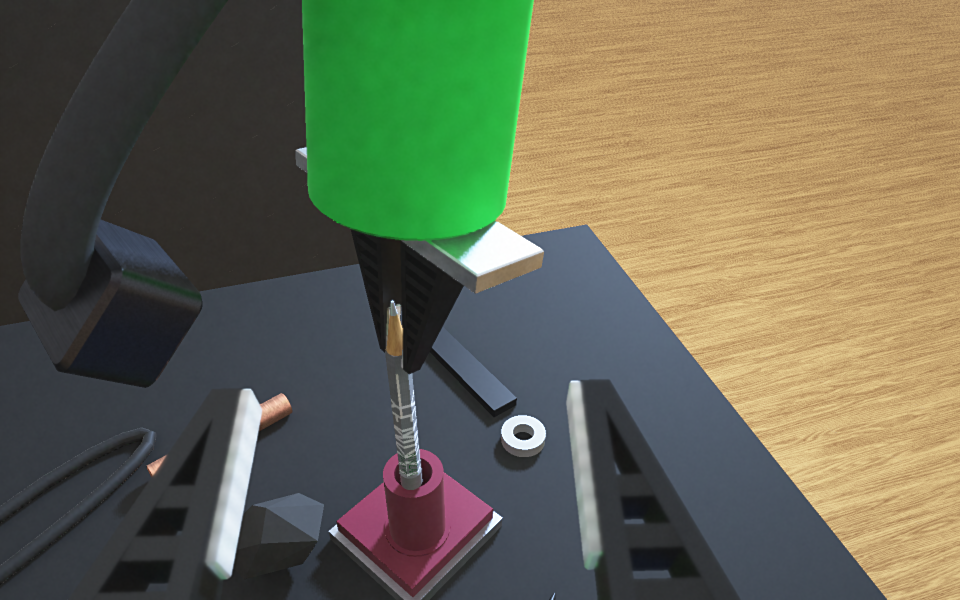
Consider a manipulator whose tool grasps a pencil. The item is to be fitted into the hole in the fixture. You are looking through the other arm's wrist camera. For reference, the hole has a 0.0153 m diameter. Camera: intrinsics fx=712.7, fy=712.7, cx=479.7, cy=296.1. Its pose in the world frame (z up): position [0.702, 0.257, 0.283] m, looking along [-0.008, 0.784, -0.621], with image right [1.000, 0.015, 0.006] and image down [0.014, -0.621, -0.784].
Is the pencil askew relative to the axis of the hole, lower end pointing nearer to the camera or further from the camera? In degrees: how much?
Nearer, 1.1 deg
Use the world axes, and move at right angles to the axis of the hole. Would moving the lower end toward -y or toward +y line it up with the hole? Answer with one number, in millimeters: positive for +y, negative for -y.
5.3
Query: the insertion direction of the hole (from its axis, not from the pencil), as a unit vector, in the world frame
[0.00, 0.00, -1.00]
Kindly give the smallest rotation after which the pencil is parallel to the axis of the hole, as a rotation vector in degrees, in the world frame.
[1, 1, 0]
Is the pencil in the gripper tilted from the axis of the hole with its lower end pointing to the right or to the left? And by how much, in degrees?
Right, 0.8 deg
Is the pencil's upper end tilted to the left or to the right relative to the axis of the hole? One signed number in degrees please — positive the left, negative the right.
0.8
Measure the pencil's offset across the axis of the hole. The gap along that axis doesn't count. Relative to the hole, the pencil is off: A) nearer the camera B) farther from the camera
A
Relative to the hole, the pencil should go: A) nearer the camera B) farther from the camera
B
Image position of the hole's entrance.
[413, 472]
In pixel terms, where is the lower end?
[411, 482]
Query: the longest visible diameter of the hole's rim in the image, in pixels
38 px
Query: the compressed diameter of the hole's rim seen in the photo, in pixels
31 px
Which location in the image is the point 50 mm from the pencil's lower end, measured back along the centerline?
[402, 392]
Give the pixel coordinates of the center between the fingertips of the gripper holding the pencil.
[399, 358]
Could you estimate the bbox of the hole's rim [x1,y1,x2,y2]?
[394, 457, 432, 488]
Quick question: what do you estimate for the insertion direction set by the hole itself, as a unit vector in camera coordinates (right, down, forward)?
[-0.01, 0.78, 0.62]
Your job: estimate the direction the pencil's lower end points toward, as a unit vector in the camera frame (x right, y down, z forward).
[0.01, 0.79, 0.61]
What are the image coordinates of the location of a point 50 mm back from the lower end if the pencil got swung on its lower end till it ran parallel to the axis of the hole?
[404, 393]
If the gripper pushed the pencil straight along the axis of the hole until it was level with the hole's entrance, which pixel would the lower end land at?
[411, 483]
